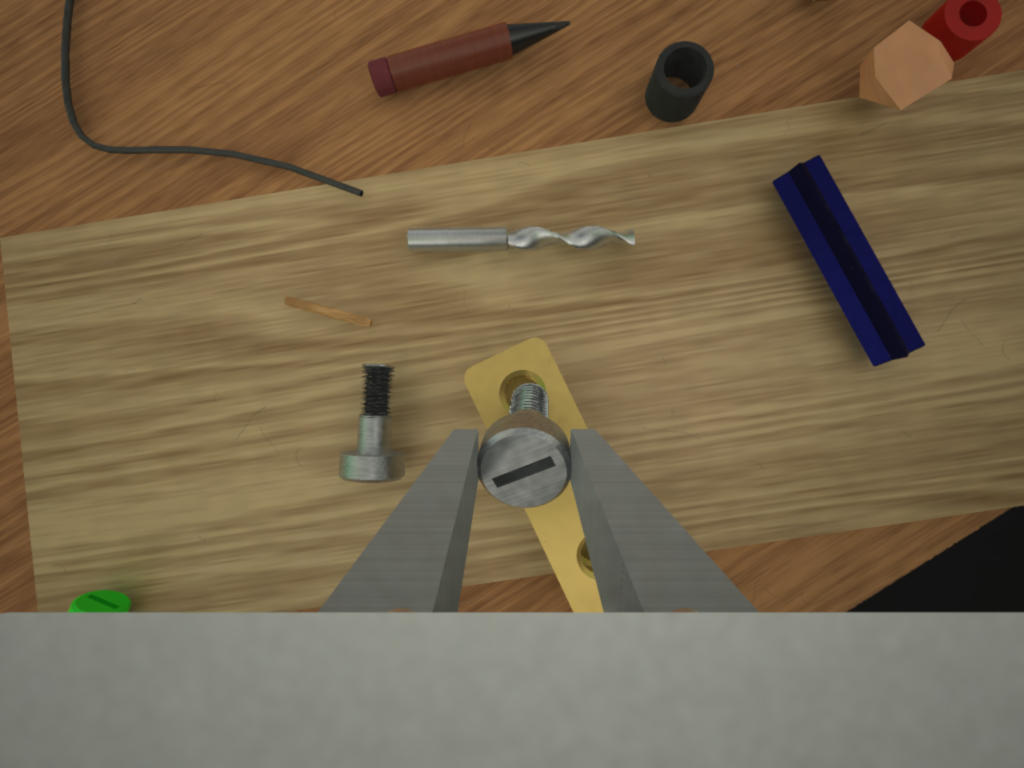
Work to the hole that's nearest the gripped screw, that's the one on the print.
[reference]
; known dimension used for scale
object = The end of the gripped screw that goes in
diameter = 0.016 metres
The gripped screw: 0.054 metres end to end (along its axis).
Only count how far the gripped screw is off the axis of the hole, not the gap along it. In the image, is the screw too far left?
No
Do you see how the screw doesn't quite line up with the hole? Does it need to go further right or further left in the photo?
It needs to go further left.
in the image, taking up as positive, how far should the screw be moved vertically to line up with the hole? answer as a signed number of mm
+2.6 mm
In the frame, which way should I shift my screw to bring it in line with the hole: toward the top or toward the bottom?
top
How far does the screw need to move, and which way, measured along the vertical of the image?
2.6 mm toward the top
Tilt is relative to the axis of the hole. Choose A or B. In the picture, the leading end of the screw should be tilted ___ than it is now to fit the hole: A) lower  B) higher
A
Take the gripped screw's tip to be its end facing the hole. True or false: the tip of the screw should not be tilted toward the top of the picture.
True
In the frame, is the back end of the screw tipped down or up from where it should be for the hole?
down
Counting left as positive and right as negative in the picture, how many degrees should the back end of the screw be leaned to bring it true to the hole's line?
-3°
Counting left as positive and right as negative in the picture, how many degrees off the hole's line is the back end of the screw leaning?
3°
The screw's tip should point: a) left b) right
a
